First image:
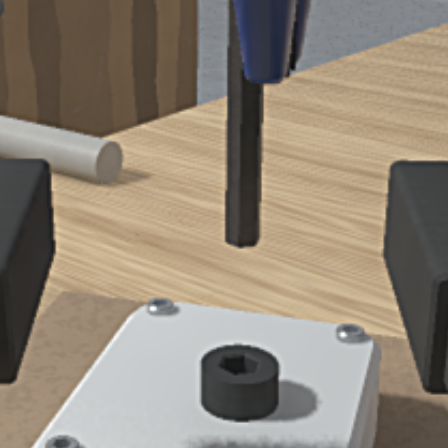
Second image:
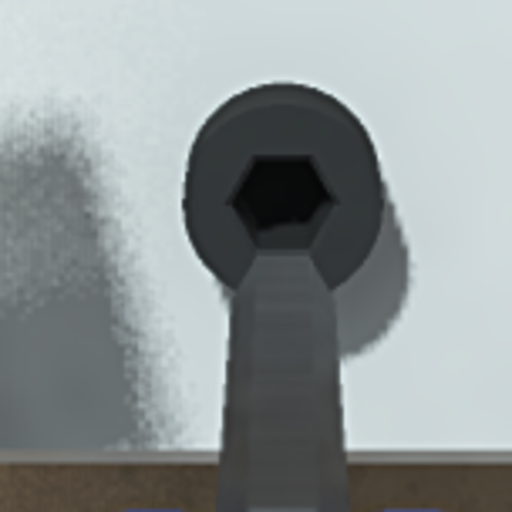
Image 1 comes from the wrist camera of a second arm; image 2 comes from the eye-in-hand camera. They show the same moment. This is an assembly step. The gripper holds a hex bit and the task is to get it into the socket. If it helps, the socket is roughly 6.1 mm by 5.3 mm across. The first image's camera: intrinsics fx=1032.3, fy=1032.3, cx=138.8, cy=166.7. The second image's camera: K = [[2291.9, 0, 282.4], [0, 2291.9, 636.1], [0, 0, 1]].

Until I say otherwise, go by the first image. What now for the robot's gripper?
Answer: It's lined up and straight, so push it straight in.
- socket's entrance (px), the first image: (239, 363)
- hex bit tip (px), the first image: (242, 242)
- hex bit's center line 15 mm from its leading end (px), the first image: (244, 143)
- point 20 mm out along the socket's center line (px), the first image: (242, 240)
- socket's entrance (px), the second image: (282, 205)
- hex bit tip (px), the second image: (282, 299)
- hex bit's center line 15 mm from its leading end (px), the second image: (282, 391)
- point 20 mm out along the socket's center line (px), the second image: (282, 300)
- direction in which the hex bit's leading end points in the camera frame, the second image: [0.00, -0.41, 0.91]
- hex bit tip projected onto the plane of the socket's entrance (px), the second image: (282, 205)
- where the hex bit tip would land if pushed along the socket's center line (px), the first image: (239, 363)
